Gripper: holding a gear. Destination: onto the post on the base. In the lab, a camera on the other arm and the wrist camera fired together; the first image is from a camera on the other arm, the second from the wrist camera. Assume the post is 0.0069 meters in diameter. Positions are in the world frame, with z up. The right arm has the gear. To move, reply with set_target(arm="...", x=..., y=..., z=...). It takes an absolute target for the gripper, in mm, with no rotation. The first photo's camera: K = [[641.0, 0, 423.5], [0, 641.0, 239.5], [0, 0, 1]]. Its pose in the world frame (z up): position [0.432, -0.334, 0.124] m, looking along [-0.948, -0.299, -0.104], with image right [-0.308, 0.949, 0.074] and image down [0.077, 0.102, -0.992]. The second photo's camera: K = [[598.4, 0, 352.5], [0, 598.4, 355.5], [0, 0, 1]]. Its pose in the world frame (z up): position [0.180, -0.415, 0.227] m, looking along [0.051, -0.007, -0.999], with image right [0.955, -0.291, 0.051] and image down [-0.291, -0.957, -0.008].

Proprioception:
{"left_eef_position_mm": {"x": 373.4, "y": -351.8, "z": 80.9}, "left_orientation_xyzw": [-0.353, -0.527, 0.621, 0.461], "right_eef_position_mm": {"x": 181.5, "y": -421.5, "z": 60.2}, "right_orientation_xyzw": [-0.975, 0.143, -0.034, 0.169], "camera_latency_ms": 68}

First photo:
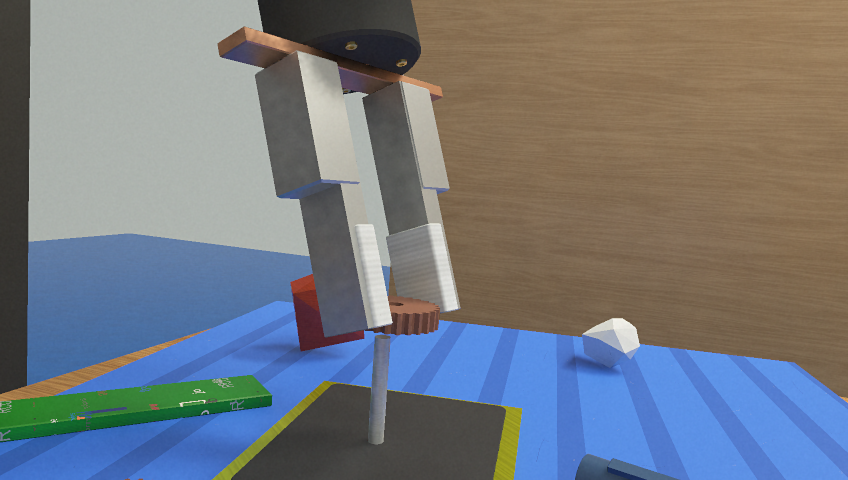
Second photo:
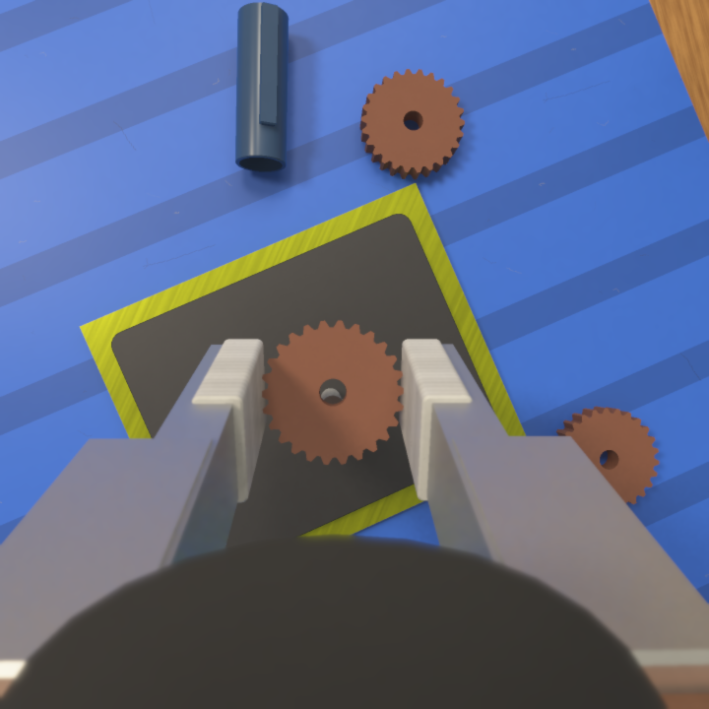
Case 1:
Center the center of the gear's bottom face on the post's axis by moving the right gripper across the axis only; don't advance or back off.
set_target(arm="right", x=180.0, y=-426.4, z=60.2)
